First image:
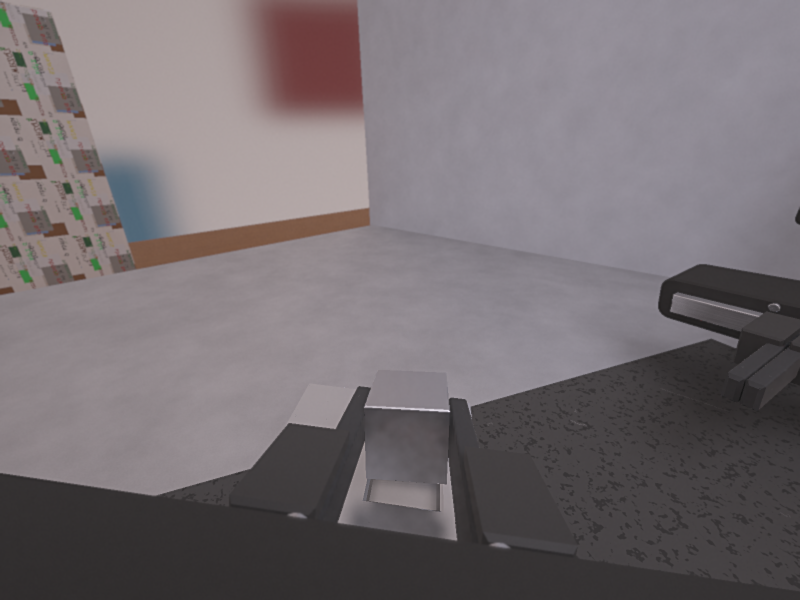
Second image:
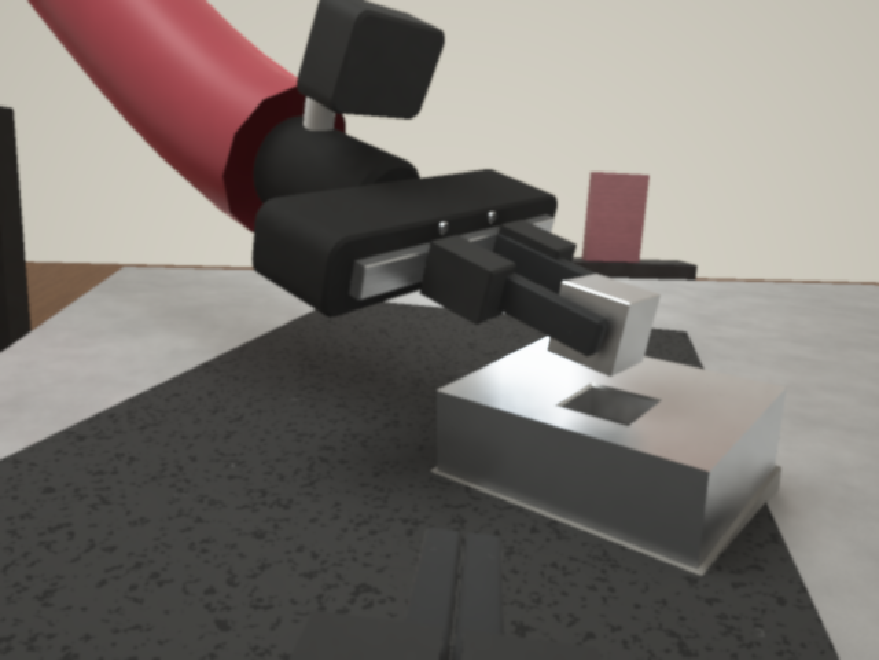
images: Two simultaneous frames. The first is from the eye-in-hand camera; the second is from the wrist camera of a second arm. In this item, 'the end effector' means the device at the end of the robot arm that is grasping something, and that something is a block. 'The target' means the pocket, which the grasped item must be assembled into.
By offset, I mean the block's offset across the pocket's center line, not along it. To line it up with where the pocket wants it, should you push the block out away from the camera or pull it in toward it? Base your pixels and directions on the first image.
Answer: Push out
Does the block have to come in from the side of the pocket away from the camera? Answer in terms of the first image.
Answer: No
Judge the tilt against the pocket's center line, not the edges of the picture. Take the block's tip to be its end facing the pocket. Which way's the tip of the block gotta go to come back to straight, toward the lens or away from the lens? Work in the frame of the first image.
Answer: Away
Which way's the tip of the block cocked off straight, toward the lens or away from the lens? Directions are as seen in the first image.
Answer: Toward
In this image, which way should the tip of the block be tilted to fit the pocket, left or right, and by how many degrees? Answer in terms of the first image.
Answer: Left, 5 degrees
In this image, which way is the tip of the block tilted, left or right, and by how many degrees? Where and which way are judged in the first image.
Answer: Right, 5 degrees
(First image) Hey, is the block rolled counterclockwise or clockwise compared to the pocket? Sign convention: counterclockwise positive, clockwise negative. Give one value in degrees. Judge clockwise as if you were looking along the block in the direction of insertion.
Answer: 0
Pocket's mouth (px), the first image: [406, 472]
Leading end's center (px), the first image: [408, 455]
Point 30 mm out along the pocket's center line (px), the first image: [412, 415]
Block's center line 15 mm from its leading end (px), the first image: [409, 420]
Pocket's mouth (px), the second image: [608, 402]
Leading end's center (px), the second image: [594, 357]
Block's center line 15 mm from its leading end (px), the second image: [603, 320]
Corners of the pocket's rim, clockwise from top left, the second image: [558, 405], [592, 383], [658, 400], [626, 424]
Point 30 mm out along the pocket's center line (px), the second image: [613, 329]
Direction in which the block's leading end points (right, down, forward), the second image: [-0.16, 0.93, 0.33]
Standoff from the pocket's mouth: 17.3 mm
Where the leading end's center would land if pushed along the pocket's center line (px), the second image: [592, 398]
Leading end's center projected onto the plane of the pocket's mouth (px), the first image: [405, 487]
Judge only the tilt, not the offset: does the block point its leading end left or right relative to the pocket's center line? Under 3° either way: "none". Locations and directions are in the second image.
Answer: Left
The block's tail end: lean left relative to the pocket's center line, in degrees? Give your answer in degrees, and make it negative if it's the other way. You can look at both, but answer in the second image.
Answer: -10
